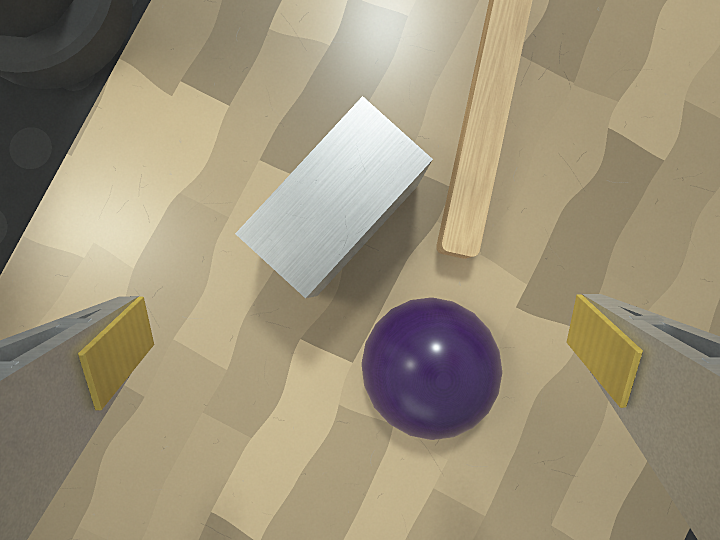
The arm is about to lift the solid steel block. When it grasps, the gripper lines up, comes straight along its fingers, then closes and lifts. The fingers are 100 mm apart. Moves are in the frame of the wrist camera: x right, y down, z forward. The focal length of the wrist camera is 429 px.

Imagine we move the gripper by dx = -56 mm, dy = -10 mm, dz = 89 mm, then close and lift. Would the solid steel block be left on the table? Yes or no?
Yes
